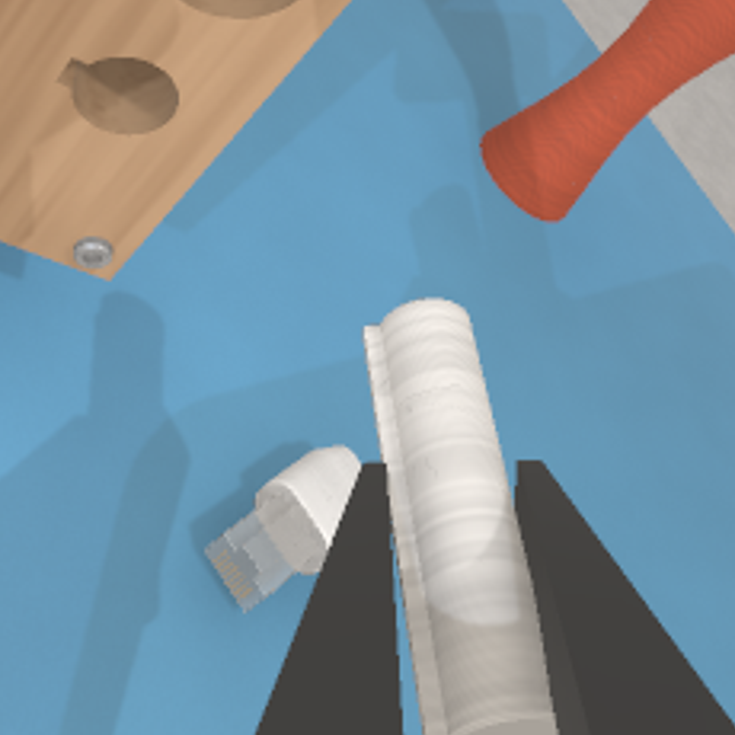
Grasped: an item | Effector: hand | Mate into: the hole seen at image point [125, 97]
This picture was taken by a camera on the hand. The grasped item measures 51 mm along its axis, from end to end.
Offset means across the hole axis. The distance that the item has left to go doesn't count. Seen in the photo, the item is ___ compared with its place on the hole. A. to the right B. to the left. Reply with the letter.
A

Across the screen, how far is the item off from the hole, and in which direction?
39.7 mm to the right

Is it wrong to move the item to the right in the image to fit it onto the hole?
Yes

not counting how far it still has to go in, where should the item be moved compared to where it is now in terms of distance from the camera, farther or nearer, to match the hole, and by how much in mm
nearer, 21.1 mm

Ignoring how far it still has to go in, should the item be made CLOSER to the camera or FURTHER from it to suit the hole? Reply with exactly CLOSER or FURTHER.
CLOSER

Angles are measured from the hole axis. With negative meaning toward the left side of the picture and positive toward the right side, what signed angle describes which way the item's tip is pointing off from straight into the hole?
-3.7°

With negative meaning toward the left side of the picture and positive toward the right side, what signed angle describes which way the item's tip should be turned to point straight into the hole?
+3.7°

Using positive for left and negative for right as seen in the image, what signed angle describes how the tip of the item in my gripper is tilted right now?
3.7°

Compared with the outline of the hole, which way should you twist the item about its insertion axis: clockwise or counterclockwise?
Twist it clockwise.
